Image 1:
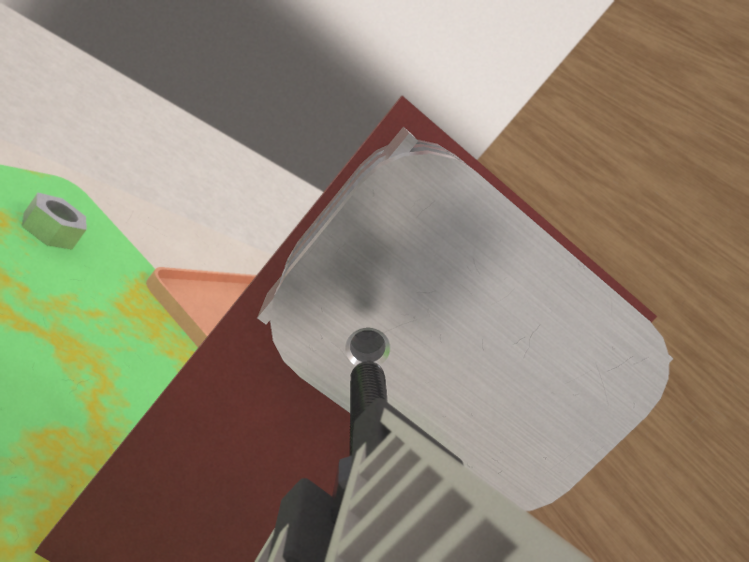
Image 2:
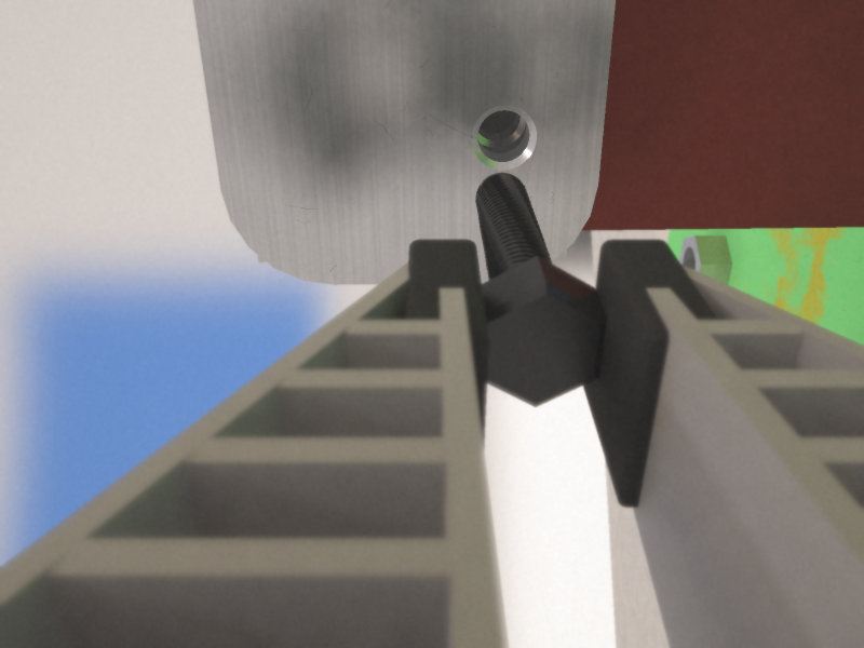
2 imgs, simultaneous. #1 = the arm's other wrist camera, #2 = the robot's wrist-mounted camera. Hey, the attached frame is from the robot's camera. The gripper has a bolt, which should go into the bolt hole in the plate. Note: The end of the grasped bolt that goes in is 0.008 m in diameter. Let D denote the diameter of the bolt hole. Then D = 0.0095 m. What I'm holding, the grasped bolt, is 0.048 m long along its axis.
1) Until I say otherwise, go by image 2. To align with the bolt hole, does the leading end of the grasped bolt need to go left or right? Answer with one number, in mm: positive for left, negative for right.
-3

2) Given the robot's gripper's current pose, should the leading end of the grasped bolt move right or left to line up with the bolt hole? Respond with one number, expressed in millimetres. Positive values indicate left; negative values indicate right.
-3

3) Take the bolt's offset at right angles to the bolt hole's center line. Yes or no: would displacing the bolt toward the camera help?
Yes

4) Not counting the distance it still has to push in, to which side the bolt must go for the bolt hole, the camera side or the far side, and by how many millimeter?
To the camera side, 2 mm.
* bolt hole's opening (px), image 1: x=367, y=348
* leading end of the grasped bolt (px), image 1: x=367, y=376
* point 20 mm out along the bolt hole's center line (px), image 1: x=369, y=382
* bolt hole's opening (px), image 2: x=504, y=138
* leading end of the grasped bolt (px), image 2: x=500, y=196
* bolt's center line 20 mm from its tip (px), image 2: x=513, y=245
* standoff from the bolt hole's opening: 24 mm
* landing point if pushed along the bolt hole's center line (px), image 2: x=489, y=153
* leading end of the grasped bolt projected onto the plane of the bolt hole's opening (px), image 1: x=365, y=335
